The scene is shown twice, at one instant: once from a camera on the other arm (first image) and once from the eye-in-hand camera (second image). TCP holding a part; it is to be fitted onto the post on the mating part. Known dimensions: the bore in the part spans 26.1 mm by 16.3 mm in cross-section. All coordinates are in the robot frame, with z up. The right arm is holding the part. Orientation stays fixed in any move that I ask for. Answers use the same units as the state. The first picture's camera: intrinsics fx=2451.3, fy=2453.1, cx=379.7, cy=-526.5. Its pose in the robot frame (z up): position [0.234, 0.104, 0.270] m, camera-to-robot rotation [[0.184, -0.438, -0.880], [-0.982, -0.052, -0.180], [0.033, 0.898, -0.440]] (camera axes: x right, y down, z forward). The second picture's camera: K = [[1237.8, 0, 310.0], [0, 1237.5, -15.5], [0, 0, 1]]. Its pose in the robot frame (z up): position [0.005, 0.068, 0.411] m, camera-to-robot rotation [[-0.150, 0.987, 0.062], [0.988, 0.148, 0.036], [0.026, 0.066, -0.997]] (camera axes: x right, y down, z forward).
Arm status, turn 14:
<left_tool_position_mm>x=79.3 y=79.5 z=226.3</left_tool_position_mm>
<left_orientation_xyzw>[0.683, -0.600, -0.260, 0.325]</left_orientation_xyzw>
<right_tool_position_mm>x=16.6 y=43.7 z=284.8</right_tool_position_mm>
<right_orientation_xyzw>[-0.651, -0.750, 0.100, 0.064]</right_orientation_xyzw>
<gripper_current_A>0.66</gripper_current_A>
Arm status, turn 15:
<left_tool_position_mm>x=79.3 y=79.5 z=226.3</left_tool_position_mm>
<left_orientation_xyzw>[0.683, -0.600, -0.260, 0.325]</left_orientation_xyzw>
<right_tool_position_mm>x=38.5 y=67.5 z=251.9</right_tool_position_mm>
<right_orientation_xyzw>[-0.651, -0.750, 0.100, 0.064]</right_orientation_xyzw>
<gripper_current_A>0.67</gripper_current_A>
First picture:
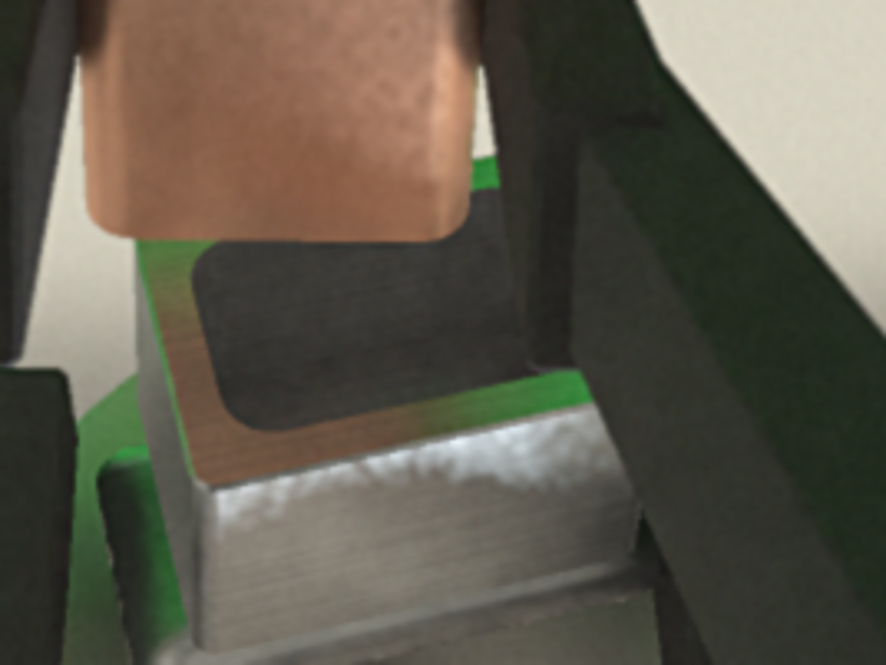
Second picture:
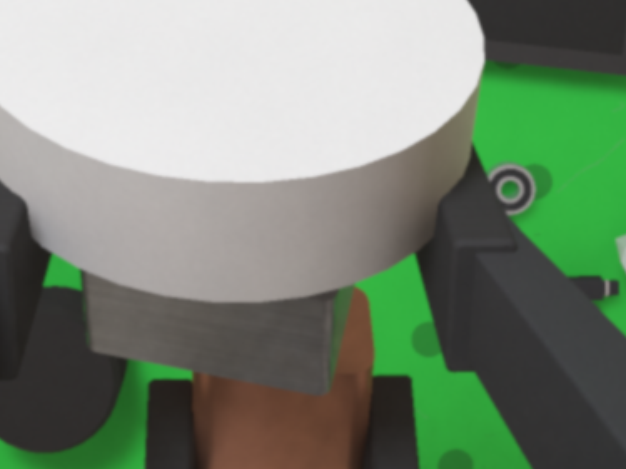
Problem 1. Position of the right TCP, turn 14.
x=16.6 y=43.7 z=284.8

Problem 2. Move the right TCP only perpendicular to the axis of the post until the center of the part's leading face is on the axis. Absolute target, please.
x=35.0 y=74.8 z=247.7
